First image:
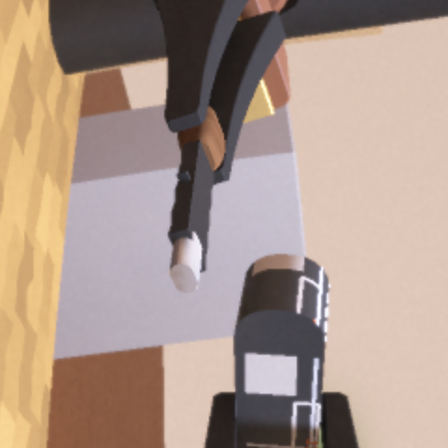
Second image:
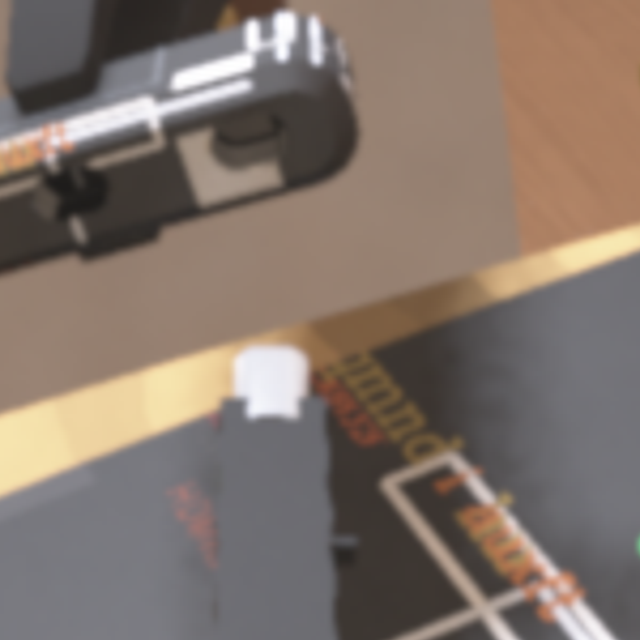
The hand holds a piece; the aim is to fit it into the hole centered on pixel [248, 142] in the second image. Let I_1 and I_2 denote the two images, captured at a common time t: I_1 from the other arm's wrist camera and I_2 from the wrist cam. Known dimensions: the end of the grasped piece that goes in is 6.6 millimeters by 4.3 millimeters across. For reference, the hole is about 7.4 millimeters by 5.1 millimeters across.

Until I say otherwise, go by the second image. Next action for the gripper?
Tilt the piece's rear end 6.1° to the near side, pivoting on its tip. Roll it 18.0° counterclockwise, as seen from its rear end. Shift the piece 2.4 mm left and 18.9 mm to the near side. Then guide it straight in.
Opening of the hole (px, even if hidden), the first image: (289, 297)
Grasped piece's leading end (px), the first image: (183, 278)
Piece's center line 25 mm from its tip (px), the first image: (192, 205)
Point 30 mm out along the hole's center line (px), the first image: (301, 201)
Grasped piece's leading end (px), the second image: (271, 365)
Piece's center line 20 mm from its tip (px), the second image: (273, 496)
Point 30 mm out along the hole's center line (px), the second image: (244, 279)
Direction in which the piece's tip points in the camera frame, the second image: [0.02, -0.68, 0.73]
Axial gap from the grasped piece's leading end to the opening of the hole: 8.1 mm
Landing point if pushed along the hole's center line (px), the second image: (271, 326)
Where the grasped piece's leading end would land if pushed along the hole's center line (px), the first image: (175, 307)
